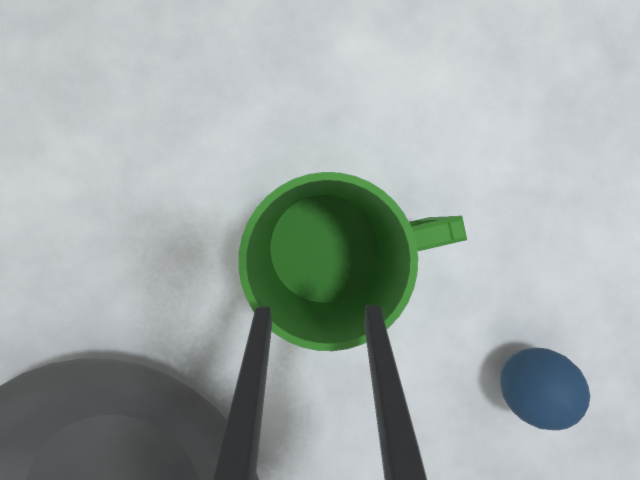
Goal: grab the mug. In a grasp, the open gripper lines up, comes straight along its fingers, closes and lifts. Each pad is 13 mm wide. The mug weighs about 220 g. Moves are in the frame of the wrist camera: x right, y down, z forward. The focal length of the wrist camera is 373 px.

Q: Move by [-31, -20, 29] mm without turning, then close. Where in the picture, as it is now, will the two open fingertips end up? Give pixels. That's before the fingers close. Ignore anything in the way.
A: [215, 262] and [294, 261]

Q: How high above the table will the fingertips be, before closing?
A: 72 mm

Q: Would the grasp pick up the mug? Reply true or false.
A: true

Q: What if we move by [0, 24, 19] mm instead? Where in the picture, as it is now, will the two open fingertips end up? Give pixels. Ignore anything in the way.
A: [276, 360] and [359, 358]

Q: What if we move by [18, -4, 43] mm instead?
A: [316, 290] and [389, 289]
